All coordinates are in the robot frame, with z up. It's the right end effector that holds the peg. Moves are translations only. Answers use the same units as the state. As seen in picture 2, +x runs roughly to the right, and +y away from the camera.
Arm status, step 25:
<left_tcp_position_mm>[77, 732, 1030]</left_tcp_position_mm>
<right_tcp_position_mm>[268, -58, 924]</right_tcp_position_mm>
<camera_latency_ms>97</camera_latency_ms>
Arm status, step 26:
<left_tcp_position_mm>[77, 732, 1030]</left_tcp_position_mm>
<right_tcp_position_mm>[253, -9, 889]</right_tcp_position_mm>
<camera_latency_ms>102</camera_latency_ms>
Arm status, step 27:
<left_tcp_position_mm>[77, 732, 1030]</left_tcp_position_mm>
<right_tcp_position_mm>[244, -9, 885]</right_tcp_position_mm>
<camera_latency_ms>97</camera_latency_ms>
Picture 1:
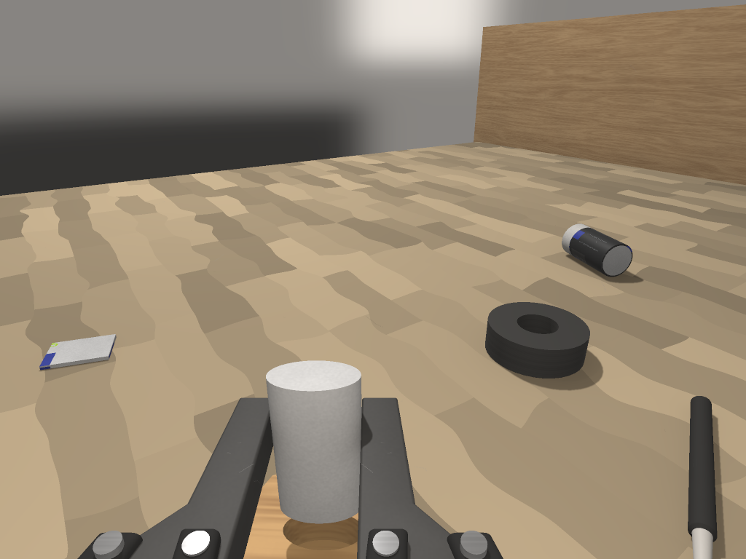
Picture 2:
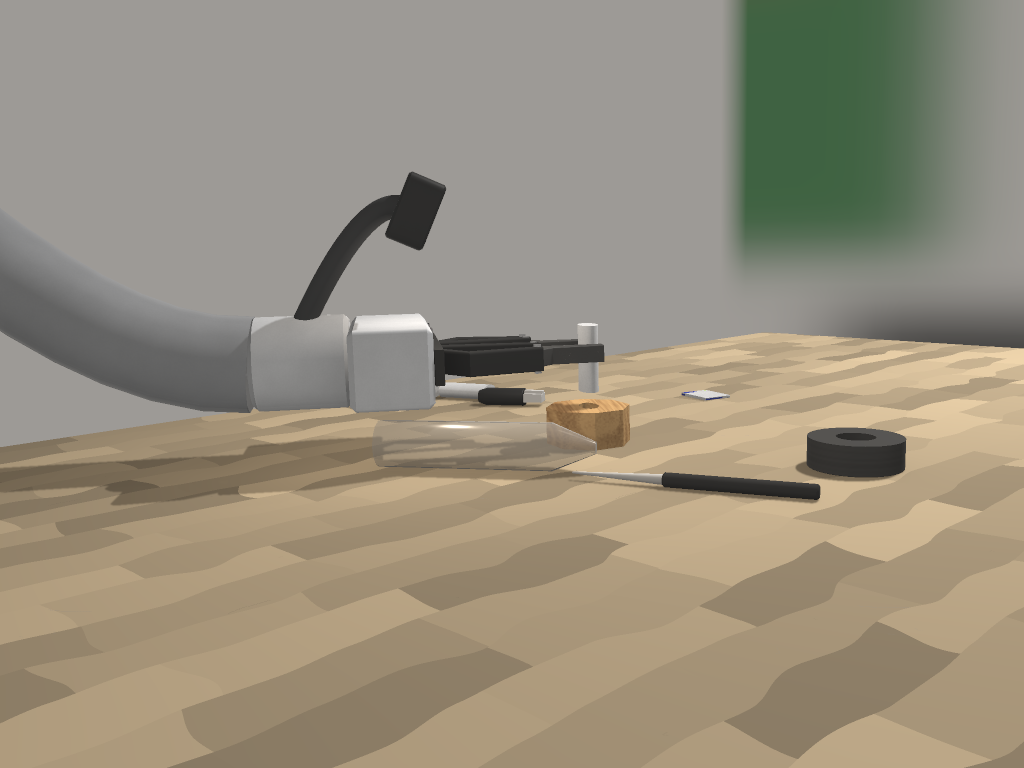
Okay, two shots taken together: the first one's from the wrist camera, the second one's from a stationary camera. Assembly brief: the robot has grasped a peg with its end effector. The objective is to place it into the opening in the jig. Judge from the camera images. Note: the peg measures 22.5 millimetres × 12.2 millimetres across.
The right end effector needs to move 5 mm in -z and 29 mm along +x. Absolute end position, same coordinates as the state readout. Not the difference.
[273, -9, 880]
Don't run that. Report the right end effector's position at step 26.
[253, -9, 889]
